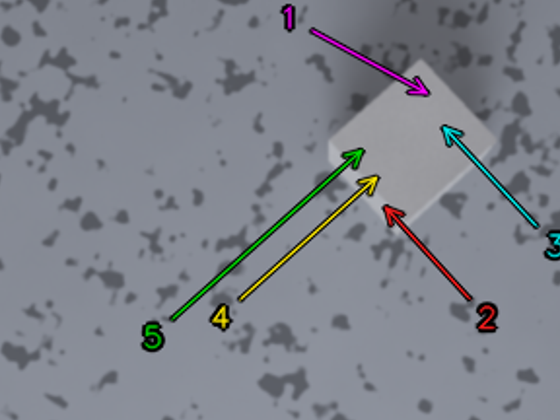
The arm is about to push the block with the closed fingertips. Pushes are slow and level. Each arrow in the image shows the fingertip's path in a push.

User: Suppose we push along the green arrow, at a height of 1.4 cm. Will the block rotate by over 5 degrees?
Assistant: Yes.
